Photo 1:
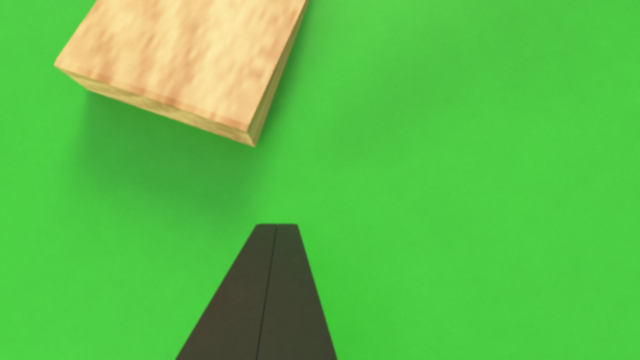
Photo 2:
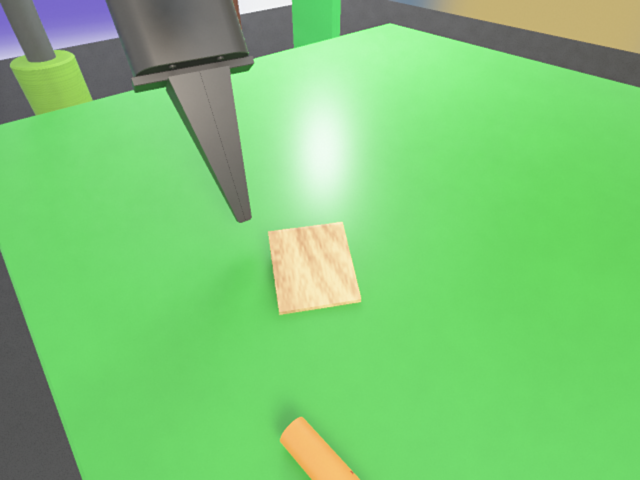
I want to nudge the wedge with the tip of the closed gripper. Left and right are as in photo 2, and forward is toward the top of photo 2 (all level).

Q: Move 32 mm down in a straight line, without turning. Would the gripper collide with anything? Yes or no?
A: Yes
